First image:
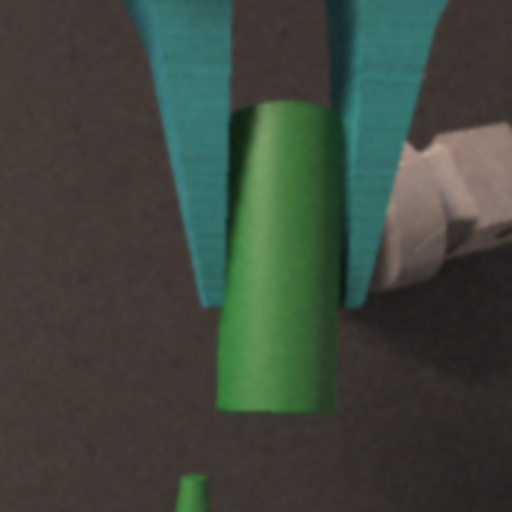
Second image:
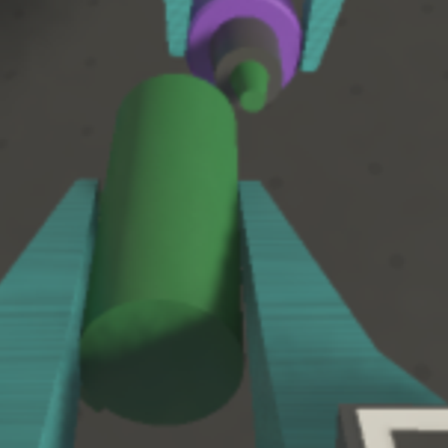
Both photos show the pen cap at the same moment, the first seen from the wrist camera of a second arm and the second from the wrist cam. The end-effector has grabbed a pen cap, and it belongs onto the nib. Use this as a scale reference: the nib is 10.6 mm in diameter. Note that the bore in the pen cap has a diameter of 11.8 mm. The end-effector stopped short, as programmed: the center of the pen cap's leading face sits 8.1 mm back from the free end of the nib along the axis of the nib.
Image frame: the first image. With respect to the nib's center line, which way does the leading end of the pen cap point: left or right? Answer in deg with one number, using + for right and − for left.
-1

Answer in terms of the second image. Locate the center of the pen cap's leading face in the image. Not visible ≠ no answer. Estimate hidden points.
[175, 124]

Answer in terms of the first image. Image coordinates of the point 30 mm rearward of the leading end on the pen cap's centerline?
[282, 172]

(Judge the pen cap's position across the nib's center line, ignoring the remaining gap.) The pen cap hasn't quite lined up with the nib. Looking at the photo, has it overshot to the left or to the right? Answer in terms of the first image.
It has overshot to the right.

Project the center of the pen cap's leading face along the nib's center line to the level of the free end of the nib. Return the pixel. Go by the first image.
[275, 477]

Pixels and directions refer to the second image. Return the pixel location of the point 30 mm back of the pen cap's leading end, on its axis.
[163, 311]

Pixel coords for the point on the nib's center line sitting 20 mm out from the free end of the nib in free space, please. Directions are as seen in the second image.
[267, 184]

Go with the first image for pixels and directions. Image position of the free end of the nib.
[194, 477]

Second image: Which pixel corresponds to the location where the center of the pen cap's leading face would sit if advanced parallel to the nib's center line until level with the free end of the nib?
[175, 94]

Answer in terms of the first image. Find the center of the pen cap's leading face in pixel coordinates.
[276, 413]

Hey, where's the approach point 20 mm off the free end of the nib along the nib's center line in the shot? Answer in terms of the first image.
[194, 316]

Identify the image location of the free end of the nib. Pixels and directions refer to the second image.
[252, 100]

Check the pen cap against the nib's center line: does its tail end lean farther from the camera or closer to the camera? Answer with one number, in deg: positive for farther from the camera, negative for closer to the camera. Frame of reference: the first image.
6

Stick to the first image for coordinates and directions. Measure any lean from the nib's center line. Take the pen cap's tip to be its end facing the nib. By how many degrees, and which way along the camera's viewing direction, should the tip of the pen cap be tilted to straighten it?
6° away from the camera

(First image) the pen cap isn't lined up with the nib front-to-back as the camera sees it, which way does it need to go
forward, toward the camera

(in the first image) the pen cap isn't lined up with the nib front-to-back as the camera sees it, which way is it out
back, away from the camera
